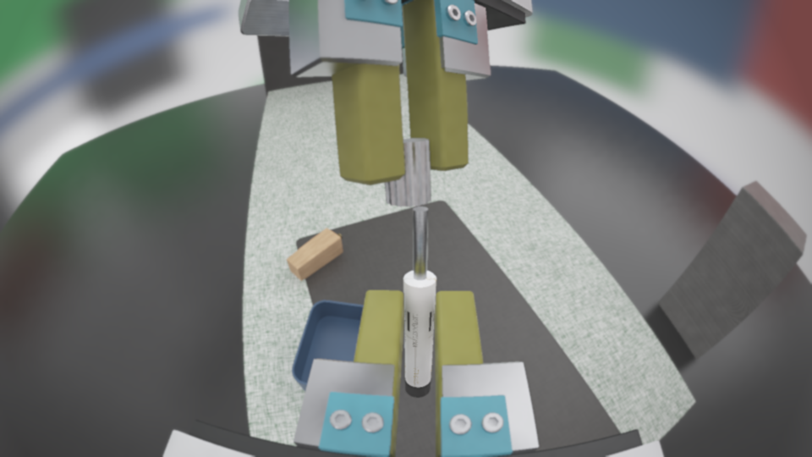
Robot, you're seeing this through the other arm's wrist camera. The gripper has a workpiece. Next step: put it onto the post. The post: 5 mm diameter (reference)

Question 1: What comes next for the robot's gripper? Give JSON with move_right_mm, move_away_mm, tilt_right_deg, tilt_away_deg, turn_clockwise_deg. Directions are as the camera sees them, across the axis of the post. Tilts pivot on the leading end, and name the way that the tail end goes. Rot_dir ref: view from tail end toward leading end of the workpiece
{"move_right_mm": 3.8, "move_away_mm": 0.3, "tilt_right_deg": 2, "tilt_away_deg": -1, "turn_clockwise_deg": 0}

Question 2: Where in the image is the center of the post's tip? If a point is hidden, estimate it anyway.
(420, 208)

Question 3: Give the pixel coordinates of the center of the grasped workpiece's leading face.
(408, 200)

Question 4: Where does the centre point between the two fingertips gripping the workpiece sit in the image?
(408, 173)

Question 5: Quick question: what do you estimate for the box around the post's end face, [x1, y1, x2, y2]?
[412, 206, 428, 211]

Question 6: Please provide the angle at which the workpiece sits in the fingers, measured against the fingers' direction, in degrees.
2

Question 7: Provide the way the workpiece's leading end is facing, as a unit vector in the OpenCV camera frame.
[0.06, 0.92, 0.38]

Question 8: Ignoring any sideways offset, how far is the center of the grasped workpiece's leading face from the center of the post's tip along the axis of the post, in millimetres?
3 mm

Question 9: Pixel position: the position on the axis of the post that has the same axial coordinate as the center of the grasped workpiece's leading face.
(420, 199)

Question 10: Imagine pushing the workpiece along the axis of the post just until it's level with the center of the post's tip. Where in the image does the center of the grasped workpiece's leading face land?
(408, 209)
